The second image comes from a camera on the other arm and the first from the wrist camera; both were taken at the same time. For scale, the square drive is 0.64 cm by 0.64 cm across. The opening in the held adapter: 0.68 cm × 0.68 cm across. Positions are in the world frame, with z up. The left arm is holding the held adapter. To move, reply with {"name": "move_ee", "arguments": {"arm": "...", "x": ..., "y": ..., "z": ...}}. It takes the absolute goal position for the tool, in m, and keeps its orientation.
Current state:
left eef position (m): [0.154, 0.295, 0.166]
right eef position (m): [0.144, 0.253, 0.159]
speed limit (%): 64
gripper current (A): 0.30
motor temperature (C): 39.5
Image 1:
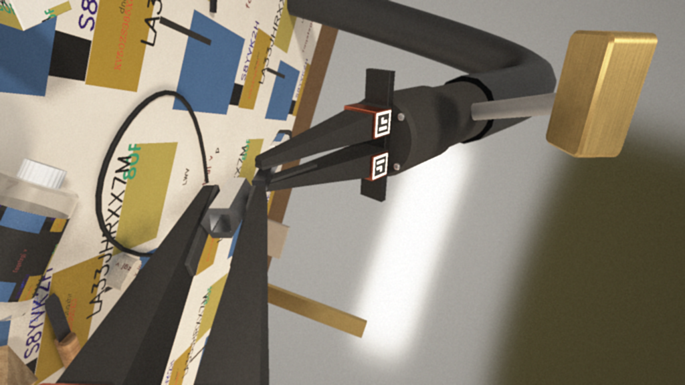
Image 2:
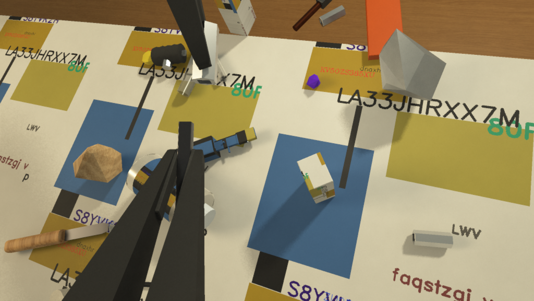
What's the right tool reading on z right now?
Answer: 0.159 m
